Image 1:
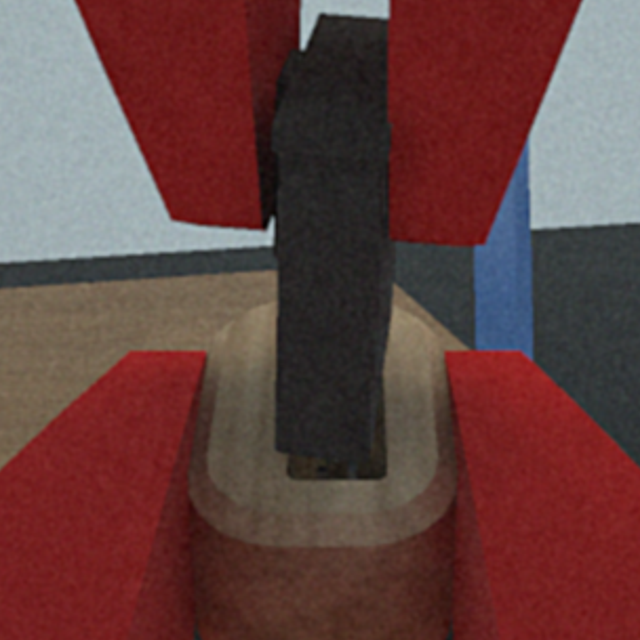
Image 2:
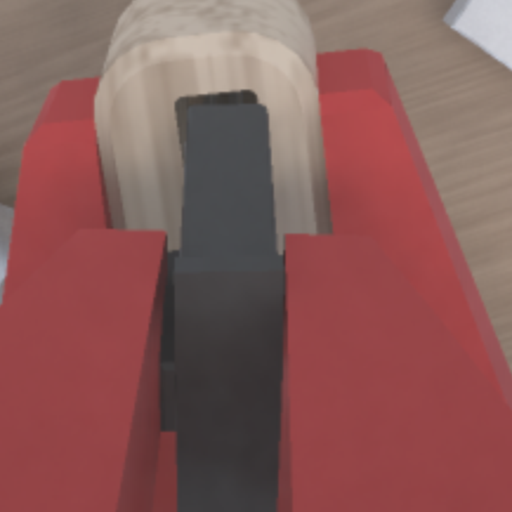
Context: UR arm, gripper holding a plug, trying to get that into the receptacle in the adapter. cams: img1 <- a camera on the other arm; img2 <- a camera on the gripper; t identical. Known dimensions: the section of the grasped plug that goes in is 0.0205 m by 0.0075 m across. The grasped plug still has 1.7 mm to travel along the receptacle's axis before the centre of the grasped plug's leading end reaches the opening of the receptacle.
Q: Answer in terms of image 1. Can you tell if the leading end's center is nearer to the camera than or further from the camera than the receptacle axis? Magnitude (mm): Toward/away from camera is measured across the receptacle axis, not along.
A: 0.1 mm nearer
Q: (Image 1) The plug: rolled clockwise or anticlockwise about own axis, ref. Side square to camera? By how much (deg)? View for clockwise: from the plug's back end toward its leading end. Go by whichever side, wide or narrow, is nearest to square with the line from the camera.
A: 6° clockwise
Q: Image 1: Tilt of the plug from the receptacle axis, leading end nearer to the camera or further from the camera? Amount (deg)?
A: 0°
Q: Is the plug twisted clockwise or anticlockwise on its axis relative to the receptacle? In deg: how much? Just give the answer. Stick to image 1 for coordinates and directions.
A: 7° clockwise
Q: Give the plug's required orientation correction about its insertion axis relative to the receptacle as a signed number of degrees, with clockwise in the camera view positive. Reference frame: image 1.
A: -7°
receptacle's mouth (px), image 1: [337, 394]
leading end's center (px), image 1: [337, 378]
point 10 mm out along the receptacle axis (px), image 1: [337, 295]
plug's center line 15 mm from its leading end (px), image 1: [344, 225]
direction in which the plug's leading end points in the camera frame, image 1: [-0.04, 0.92, 0.38]
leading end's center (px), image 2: [227, 200]
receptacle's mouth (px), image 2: [228, 191]
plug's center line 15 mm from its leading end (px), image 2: [228, 292]
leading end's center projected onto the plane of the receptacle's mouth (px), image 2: [228, 191]
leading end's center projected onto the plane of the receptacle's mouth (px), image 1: [337, 394]
